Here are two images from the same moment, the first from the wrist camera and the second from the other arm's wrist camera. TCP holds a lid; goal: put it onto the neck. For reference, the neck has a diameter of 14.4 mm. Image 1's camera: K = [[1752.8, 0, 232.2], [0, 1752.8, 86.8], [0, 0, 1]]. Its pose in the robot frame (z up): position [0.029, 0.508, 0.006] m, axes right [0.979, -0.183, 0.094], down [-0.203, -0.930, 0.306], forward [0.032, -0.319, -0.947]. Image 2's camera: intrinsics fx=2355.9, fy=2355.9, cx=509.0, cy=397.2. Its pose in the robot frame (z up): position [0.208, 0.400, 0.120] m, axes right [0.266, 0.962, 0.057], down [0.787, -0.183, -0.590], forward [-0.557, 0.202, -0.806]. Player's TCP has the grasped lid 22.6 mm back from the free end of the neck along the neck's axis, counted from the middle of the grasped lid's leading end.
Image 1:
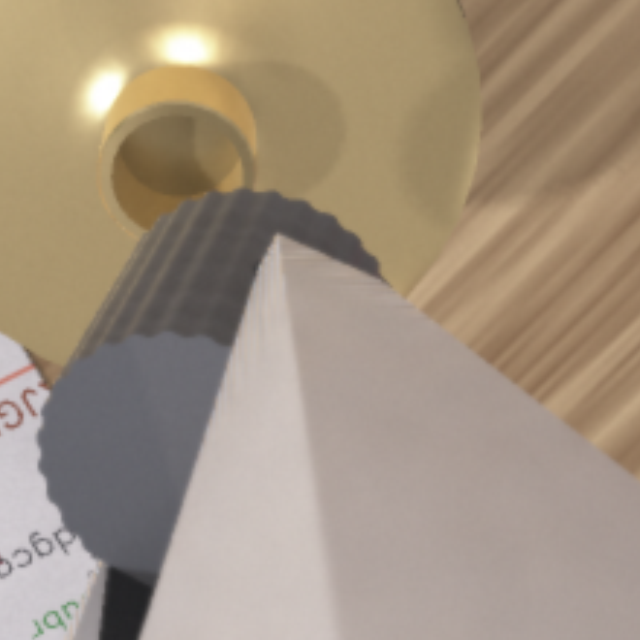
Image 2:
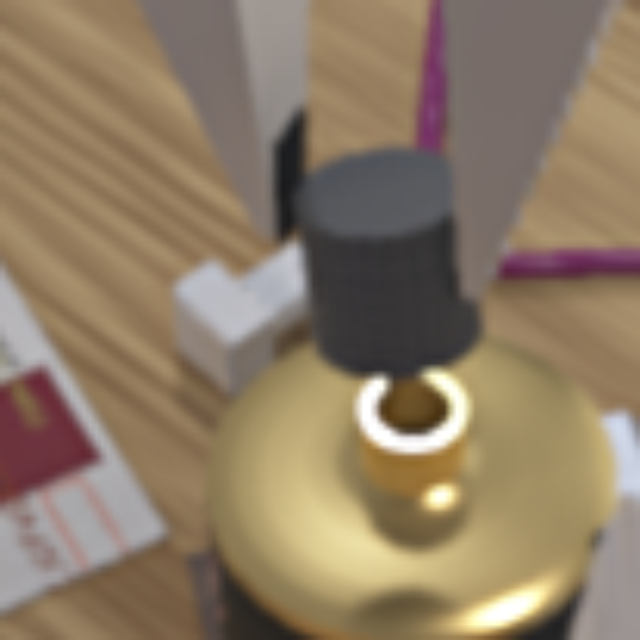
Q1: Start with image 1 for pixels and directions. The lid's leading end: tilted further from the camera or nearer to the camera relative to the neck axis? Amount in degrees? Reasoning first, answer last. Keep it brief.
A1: Leading end at (258, 313)
20 mm back along its center line: (193, 464)
If it were straight, that would be at (262, 447)
The difference has a component of 23.2 px further from the camera
At about 13.12 px/mm, that's 23.2 / 13.12 = 1.8 mm
Its back end leans asin(1.8 / 20) = 5° that way, so its leading end points nearer to the camera
Answer: nearer, 5 deg
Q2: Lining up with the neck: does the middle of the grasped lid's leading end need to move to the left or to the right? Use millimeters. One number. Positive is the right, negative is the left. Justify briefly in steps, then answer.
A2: Leading end at (258, 313), neck at (177, 177)
Gap along the axis ≈ 22.6 mm
Pushed straight on, it lands at (255, 201)
Its miss has a component of 78.6 px to the right
Scale that way ≈ 11.19 px/mm
Offset = 78.6 / 11.19 = 7.0 mm
Answer: -7.0
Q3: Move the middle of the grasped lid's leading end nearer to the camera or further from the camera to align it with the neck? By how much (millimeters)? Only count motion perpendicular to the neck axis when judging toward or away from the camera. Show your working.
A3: Image 1: leading end at (258, 313), neck at (177, 177)
Image 2: leading end at (398, 333), neck at (413, 408)
Let g be the gap along the axis, d the offset away from image 1's camera, and s the offset to the right in image 1
s ≈ 7.0 mm
In image 1 it looks 10.0 mm out along the axis: 0.37 g + 0.93 d - 0.06 s = 10.0
In image 2 it looks 9.5 mm out along the axis: 0.66 g - 0.03 d - 0.75 s = 9.5
Solving: g = 22.5 mm, d = 2.3 mm
Answer: nearer, 2.3 mm
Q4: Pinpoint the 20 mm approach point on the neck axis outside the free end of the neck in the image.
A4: (169, 272)
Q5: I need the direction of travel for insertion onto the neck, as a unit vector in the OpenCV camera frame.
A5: [0.00, -0.32, 0.95]
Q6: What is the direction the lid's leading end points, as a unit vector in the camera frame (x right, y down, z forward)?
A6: [0.23, -0.39, 0.89]
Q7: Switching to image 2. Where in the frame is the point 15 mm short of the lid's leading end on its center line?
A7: (386, 232)
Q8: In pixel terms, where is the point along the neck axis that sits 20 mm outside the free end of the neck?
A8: (413, 306)
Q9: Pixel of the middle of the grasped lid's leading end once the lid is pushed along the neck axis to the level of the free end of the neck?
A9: (399, 448)
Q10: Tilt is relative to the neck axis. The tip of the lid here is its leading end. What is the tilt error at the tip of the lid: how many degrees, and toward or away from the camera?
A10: 13° toward the camera
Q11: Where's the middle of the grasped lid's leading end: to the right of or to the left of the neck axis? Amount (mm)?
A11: left, 1.9 mm
